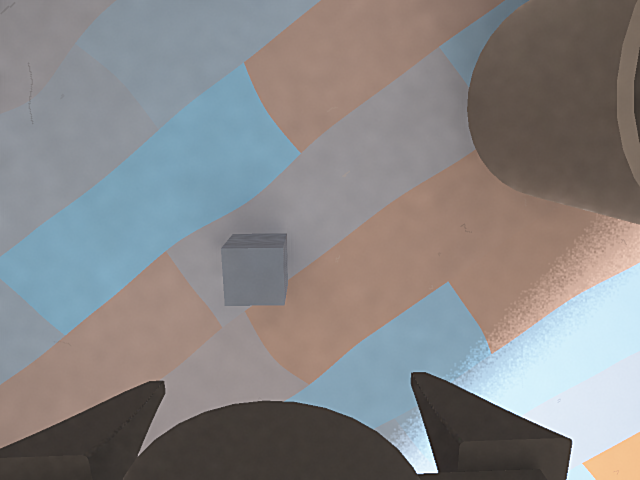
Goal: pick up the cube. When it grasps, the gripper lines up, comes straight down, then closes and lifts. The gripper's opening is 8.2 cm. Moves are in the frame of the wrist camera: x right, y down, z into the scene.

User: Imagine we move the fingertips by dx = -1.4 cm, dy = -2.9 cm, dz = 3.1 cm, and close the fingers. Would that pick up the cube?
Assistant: Yes.

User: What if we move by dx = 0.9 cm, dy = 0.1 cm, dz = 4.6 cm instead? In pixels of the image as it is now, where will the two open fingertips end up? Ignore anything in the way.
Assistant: [226, 351] and [408, 345]

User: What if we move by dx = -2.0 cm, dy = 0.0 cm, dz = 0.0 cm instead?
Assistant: [103, 386] and [349, 378]

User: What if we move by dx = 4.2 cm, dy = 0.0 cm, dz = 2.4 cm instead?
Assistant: [295, 363] and [502, 356]

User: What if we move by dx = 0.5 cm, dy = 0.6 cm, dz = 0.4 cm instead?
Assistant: [184, 399] and [422, 391]
